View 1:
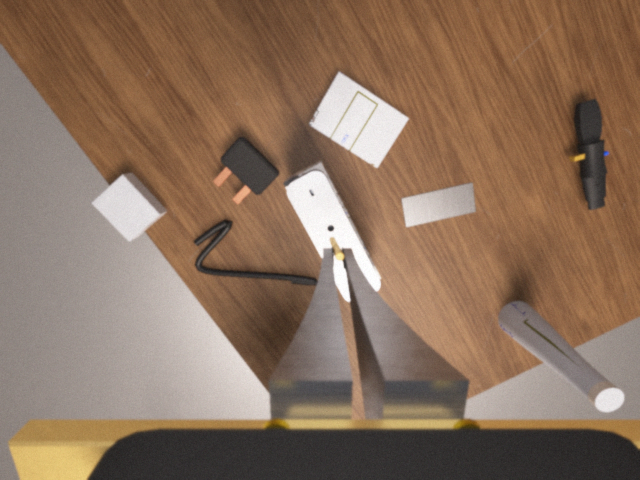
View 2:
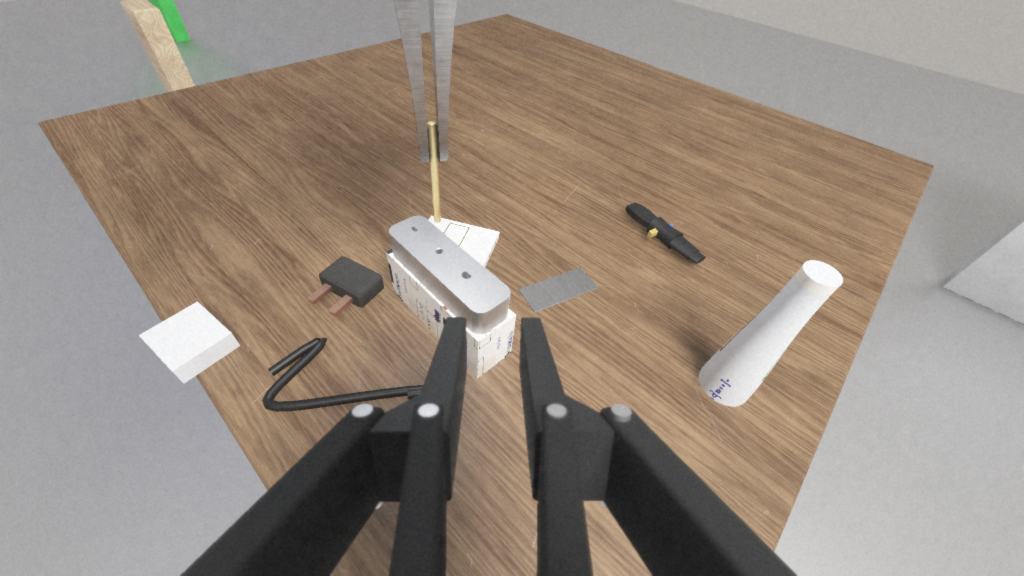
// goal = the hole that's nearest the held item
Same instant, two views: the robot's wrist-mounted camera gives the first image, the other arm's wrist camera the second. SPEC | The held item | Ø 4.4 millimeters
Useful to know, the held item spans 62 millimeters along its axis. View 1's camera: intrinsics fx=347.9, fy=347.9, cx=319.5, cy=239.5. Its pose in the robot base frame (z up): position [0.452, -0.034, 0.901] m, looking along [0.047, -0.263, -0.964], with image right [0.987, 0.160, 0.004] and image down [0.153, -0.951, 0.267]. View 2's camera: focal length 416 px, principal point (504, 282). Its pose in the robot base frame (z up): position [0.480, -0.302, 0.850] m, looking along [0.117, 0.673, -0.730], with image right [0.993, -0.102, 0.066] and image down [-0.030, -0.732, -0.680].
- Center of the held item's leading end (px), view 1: (332, 239)
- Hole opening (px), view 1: (330, 228)
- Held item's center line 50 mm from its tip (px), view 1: (337, 252)
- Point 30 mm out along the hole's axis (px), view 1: (332, 239)
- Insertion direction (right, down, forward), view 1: [0.00, -0.27, 0.96]
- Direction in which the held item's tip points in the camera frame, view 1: [-0.02, -0.14, 0.99]
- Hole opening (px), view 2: (439, 251)
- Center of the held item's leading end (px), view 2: (437, 221)
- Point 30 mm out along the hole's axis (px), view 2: (436, 215)
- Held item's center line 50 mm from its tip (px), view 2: (432, 143)
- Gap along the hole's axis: 26.5 mm
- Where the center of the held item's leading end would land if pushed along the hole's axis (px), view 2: (439, 252)
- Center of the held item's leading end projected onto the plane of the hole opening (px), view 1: (330, 229)
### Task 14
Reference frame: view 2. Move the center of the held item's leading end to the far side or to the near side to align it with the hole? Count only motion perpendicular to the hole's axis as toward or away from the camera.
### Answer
Far side
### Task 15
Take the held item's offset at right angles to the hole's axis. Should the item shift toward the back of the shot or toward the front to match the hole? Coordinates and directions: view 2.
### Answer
Toward the back
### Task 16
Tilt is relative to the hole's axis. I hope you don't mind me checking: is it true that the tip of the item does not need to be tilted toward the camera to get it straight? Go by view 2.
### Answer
Yes
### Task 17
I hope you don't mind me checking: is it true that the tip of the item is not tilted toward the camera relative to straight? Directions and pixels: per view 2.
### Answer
No
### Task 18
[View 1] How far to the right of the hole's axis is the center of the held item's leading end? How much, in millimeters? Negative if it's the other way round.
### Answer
0.0
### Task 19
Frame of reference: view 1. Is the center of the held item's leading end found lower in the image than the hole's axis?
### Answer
Yes
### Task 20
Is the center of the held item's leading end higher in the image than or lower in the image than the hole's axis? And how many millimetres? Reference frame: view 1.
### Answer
Lower, 1.2 mm
